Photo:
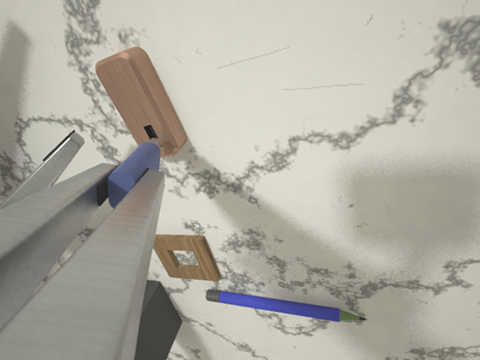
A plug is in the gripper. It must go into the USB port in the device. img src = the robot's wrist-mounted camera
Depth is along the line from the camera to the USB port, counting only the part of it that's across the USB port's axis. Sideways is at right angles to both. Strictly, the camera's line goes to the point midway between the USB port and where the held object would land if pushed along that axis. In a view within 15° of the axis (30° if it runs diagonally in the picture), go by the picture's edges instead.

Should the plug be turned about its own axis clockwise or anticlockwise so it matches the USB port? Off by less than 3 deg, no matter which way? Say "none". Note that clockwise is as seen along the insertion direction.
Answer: Anticlockwise

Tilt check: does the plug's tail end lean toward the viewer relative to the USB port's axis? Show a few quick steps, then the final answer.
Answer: If it were straight, the plug would be seen about 43° from end-on
It's seen about 25° from end-on
Its tail end leans 43 - 25 = 18° toward the viewer, so its tip points away from the viewer
So: Yes

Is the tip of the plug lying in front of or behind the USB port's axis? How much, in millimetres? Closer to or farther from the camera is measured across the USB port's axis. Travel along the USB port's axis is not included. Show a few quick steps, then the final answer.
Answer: Tip at (156, 149), USB port at (153, 136)
Gap along the axis ≈ 6.2 mm
Pushed straight in, it lands at (162, 143)
Its miss has a component of 1.3 px toward the viewer
Scale that way ≈ 1.46 px/mm
Offset = 1.3 / 1.46 = 0.9 mm
So: 0.9 mm in front

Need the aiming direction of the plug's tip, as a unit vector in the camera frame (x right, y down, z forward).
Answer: [0.00, -0.43, 0.91]

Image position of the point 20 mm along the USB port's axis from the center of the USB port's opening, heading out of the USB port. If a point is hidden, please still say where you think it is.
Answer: (131, 156)

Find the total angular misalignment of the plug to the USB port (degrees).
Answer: 19
